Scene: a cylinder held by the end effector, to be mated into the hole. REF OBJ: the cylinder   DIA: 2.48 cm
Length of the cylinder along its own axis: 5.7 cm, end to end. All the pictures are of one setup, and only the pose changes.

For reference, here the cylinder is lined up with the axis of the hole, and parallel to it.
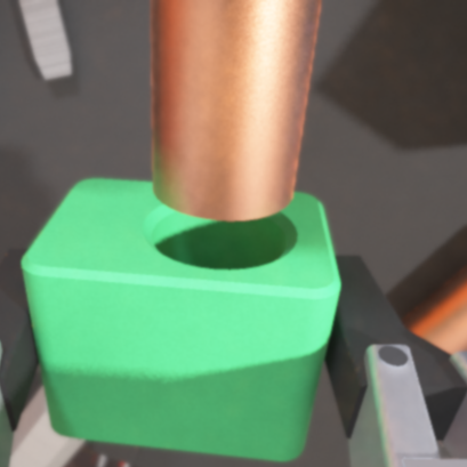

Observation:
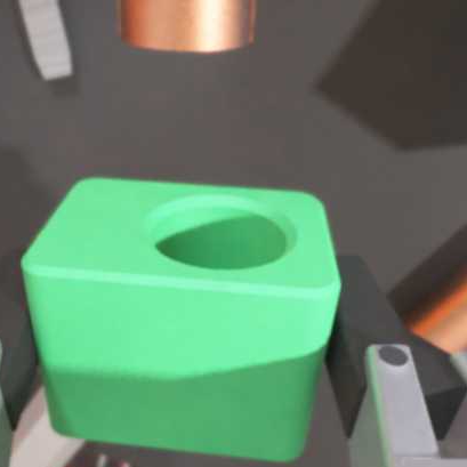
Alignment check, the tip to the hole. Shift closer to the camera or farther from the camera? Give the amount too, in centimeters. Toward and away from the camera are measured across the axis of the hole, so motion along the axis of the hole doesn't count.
Closer, 2.03 cm

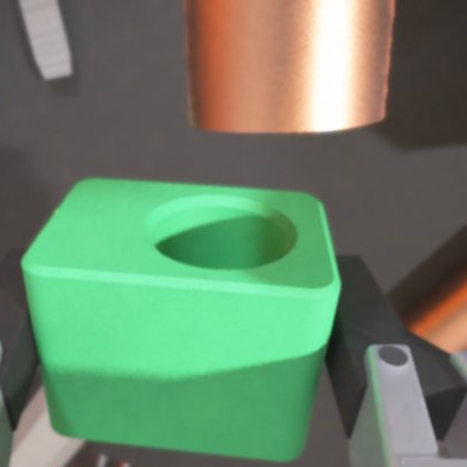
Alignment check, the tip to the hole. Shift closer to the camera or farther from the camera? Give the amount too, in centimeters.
Farther, 1.64 cm

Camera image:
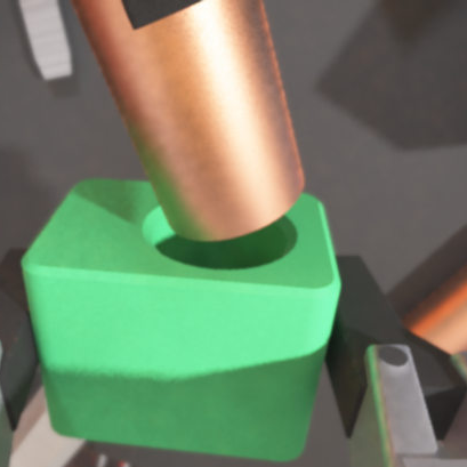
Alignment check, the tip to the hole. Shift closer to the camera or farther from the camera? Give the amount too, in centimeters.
Farther, 0.16 cm

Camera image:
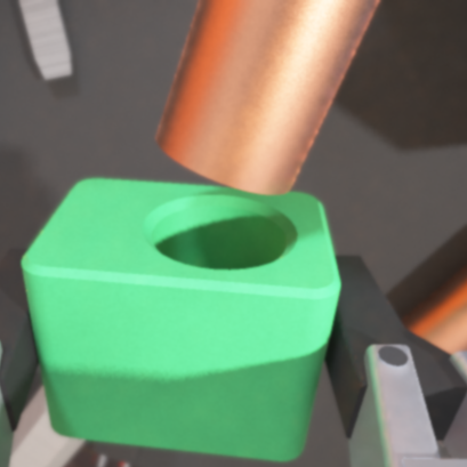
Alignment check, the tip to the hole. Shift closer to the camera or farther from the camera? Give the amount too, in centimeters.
0.00 cm

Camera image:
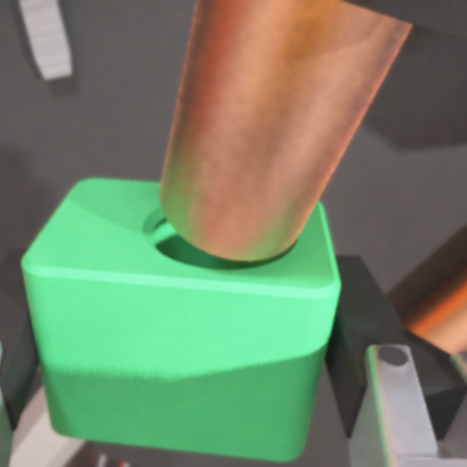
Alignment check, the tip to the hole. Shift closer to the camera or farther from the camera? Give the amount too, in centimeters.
Farther, 0.54 cm

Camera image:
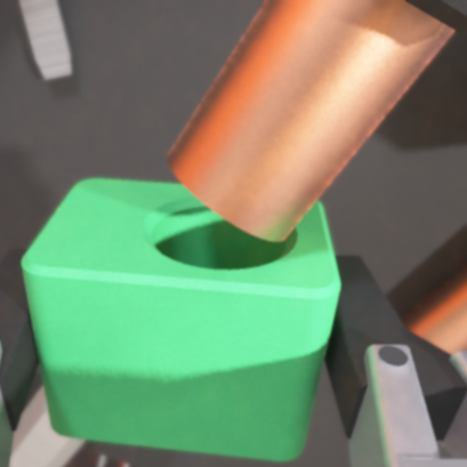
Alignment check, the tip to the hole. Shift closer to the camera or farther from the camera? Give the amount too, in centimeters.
Farther, 0.29 cm

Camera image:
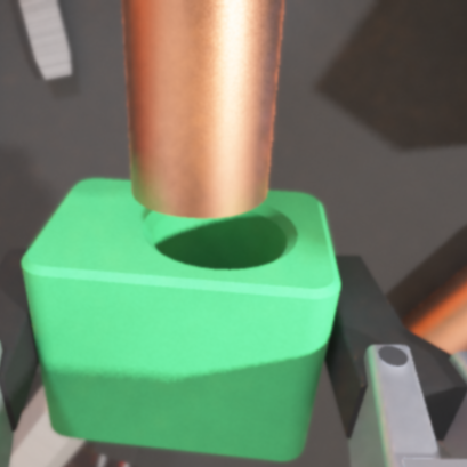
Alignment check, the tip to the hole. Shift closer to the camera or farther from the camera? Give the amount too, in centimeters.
Closer, 0.27 cm
